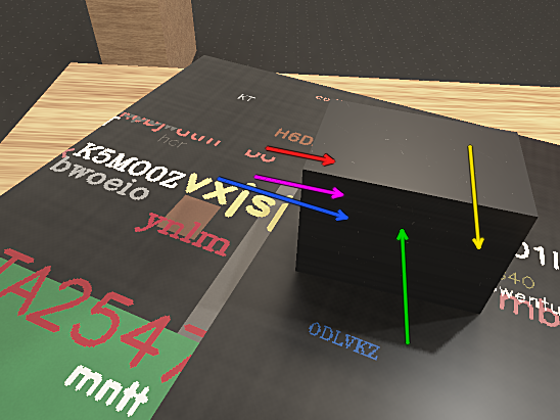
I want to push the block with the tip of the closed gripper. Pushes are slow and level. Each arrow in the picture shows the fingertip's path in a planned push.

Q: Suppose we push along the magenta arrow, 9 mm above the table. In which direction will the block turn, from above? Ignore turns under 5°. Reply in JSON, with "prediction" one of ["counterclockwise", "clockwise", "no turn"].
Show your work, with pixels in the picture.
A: The push goes from (255, 176) to (341, 194).
In the picture, it goes mostly right.
The center of mass is at (403, 203). Projected to the push's height, it's at (394, 234).
The push's line passes above the center of mass.
Pushing right, above the center of mass, turns it clockwise.
Answer: {"prediction": "clockwise"}
